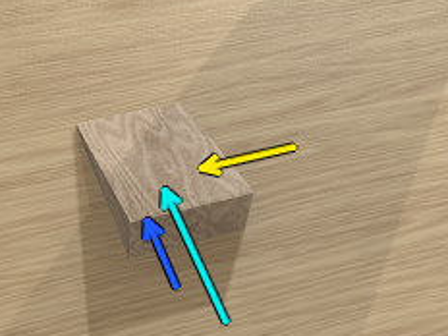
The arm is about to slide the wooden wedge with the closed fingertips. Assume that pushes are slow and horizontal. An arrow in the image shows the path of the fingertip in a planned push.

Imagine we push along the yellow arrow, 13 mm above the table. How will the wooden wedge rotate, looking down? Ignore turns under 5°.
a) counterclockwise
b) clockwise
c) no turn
c
